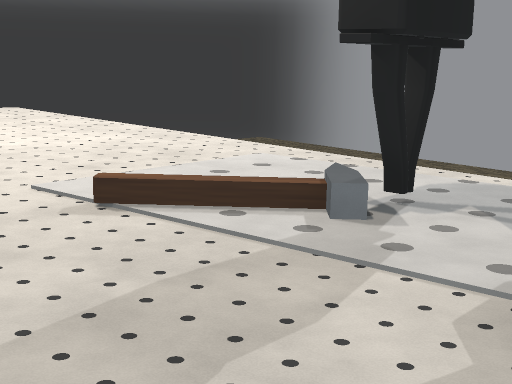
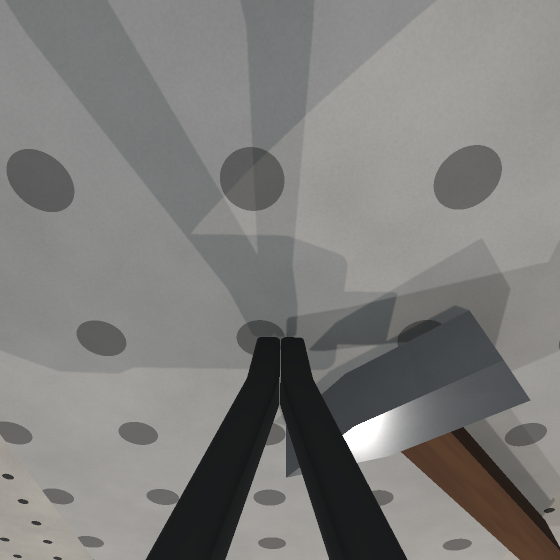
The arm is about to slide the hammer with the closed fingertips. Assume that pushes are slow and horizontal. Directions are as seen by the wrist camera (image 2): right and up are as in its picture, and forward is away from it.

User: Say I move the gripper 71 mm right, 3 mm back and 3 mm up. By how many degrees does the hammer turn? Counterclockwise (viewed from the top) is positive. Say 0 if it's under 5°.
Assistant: -22
